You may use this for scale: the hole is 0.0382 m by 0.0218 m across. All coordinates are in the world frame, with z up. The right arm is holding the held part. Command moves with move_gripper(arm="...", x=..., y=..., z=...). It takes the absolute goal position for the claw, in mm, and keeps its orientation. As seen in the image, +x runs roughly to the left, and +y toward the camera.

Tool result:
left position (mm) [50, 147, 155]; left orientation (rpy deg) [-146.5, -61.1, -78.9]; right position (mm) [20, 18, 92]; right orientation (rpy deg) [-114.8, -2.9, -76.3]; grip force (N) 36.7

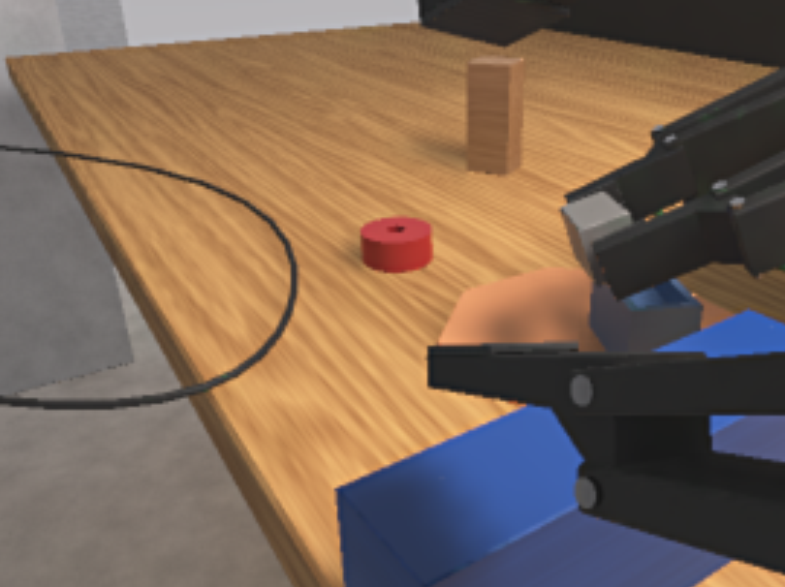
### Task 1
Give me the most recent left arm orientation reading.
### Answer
[-146.5, -61.1, -78.9]
